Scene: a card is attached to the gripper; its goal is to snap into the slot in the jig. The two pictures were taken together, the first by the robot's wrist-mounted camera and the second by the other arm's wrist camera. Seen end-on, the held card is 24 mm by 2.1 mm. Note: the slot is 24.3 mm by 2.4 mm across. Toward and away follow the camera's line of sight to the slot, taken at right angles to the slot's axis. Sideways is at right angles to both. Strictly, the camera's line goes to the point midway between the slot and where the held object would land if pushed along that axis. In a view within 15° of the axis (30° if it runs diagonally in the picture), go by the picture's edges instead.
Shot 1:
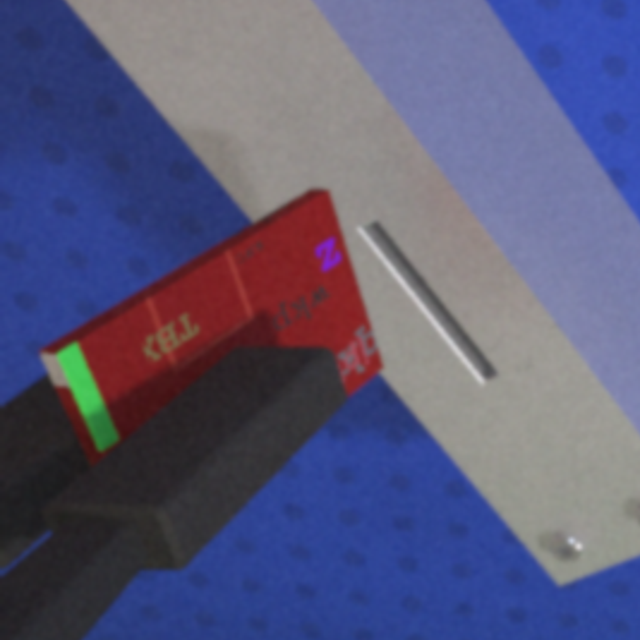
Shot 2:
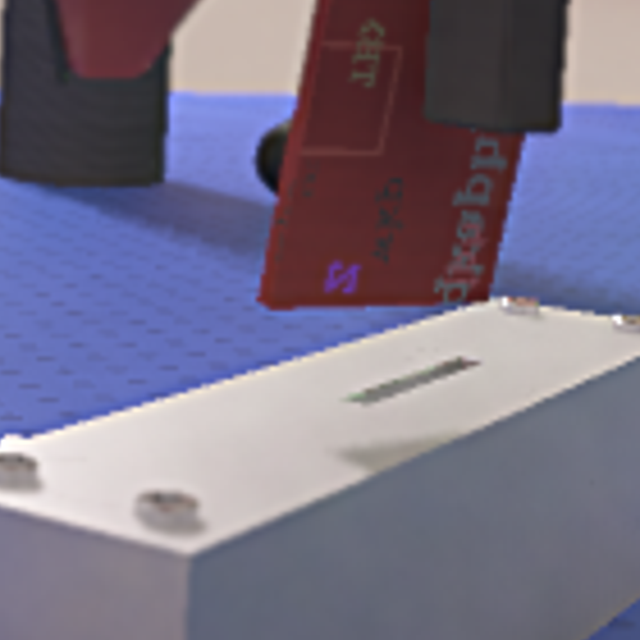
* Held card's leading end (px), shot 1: [350, 279]
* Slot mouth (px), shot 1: [431, 304]
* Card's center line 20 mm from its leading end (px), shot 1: [205, 382]
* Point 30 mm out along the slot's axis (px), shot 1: [279, 457]
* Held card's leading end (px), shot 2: [376, 303]
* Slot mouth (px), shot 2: [418, 378]
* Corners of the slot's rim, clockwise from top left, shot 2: [343, 399], [463, 356], [485, 360], [368, 403]
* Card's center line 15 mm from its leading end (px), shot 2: [411, 138]
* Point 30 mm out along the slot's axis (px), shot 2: [442, 51]
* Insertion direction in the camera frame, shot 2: [-0.06, 0.99, 0.14]
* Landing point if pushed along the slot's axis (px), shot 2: [369, 394]
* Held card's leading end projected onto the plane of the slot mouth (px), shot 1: [389, 246]
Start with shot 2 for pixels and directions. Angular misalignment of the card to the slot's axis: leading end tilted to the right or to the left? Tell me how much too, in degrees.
8° left
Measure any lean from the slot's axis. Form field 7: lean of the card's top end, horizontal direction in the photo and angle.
Right, 8°
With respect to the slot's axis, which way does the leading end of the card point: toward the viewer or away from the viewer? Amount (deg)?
7° away
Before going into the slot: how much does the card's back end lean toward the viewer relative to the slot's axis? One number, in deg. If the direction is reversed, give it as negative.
7
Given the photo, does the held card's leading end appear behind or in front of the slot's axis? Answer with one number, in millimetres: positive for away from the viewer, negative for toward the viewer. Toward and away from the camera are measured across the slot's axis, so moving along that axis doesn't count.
-7.6
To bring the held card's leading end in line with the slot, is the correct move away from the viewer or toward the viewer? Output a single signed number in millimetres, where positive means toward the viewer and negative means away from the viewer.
-7.6
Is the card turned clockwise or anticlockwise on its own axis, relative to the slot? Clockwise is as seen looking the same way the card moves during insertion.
Clockwise
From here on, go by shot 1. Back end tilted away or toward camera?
away
